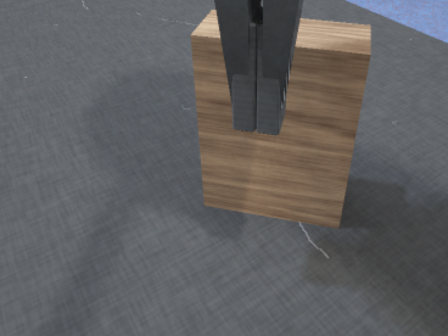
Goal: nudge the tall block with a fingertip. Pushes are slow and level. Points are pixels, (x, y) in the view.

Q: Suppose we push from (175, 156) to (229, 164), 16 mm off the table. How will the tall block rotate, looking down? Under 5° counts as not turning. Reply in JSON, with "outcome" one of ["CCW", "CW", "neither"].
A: {"outcome": "neither"}
